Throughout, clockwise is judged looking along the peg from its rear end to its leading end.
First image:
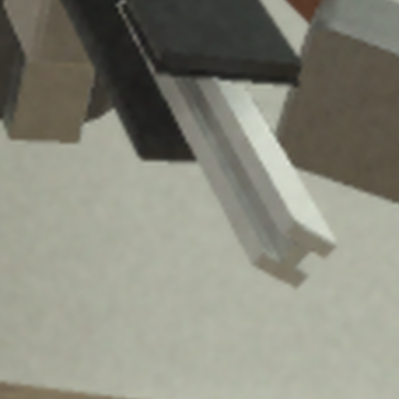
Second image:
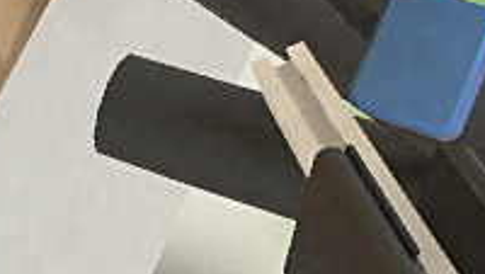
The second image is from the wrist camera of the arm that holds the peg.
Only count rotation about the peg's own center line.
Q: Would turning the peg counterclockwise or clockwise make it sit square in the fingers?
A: Clockwise
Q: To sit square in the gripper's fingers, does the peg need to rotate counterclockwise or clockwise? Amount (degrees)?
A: Clockwise, 27°
